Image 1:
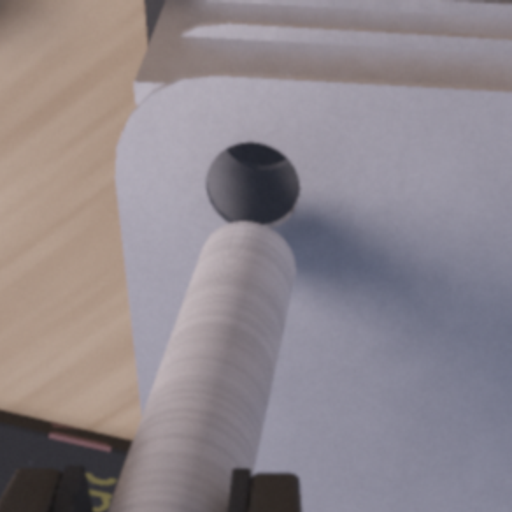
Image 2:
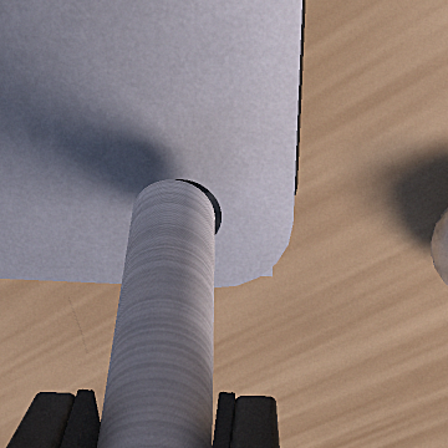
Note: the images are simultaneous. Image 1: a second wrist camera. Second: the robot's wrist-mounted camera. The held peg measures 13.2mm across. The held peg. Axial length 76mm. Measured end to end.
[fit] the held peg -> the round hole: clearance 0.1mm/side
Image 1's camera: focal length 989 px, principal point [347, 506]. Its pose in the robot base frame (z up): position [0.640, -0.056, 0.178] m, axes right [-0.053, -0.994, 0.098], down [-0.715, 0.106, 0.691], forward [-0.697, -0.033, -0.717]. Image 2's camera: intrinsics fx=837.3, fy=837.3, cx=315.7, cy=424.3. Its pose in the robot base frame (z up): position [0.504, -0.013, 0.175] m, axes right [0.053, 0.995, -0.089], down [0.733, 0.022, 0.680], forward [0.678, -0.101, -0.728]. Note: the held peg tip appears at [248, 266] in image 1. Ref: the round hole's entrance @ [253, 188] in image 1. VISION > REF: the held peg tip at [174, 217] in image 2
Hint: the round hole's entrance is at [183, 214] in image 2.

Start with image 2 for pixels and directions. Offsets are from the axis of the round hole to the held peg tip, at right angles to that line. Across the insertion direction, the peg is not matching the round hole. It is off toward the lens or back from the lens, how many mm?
Toward the lens, 5.7 mm.

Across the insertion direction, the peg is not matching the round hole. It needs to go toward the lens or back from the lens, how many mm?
Back from the lens, 5.7 mm.

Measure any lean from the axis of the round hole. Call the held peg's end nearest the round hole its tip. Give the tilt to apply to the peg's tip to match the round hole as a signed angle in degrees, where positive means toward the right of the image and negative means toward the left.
+4°

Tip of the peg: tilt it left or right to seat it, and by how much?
Right by 4°
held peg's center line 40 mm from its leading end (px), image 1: [195, 453]
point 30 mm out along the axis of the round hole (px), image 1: [237, 302]
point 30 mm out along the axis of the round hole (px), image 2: [161, 314]
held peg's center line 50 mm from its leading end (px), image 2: [156, 432]
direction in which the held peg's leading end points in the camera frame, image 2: [-0.08, -0.69, 0.72]
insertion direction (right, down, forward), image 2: [0.00, -0.69, 0.73]
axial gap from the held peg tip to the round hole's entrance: 11.4 mm
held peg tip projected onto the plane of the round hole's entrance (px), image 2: [181, 183]
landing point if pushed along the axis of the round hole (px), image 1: [253, 226]

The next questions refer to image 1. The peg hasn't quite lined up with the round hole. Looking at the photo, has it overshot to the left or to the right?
It has overshot to the right.

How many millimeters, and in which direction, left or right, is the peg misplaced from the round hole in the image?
0.8 mm, right
